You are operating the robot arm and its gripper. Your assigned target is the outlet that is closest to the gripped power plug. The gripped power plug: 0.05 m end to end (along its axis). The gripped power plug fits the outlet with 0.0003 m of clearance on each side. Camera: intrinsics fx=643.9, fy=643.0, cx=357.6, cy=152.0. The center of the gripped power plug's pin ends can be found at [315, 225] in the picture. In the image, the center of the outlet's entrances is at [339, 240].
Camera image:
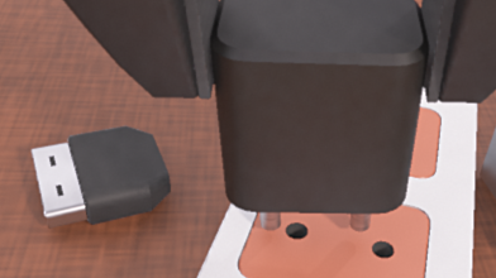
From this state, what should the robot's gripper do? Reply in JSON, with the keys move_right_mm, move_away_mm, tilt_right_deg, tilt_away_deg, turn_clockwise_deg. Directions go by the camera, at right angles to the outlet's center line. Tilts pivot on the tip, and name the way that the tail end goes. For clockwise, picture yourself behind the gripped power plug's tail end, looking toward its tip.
{"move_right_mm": 5.6, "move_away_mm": -1.1, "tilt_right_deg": 4, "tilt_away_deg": 1, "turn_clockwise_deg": 12}
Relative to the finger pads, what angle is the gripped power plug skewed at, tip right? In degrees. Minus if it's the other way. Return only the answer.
-1
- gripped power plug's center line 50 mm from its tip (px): [321, 18]
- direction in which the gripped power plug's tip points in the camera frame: [-0.06, 0.75, 0.66]
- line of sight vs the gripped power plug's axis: 42 deg
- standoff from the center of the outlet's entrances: 2.3 mm
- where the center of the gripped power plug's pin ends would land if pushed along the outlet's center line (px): [314, 232]
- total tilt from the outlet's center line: 4 deg
